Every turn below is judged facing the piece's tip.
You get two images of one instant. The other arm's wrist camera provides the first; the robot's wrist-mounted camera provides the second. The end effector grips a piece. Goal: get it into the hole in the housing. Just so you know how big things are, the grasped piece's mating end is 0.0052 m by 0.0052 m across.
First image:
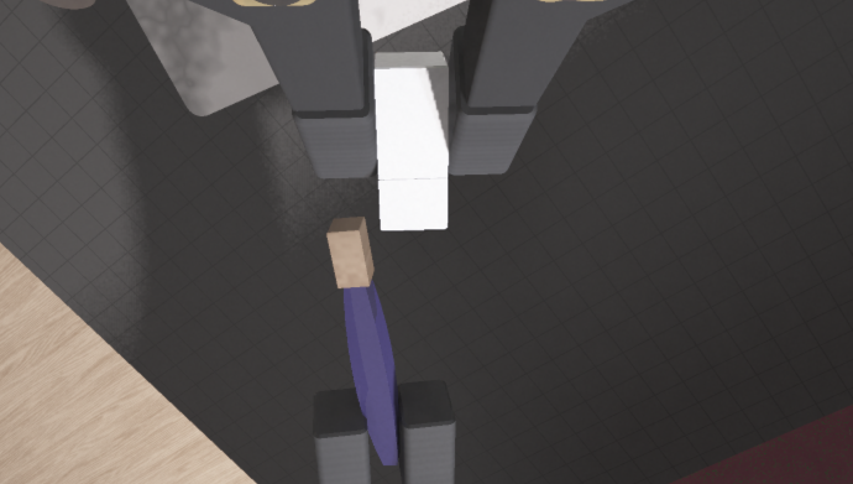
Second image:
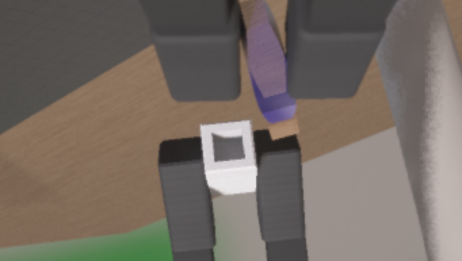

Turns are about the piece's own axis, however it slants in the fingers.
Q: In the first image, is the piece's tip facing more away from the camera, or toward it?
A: Toward
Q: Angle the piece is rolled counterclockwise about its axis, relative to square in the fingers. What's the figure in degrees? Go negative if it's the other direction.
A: -13
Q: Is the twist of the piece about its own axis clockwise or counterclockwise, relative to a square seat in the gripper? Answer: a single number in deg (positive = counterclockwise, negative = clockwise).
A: -13
